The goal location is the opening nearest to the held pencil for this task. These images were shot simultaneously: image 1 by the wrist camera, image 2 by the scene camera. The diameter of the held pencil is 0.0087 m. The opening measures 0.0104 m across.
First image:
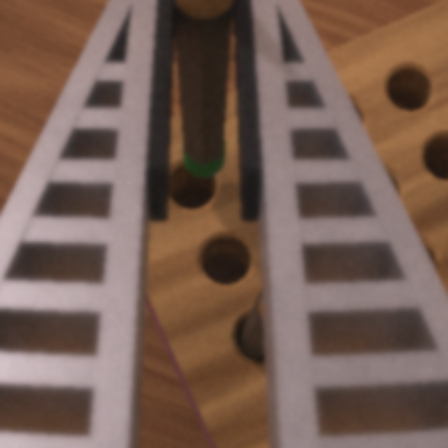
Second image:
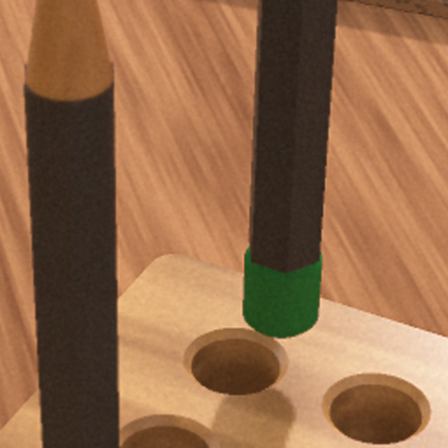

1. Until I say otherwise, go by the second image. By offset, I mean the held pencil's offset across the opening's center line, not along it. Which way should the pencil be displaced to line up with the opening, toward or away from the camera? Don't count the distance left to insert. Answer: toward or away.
toward

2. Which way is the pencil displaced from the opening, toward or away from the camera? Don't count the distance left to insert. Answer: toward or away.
away

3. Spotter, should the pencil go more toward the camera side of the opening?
Yes

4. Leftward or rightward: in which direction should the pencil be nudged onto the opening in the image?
Leftward
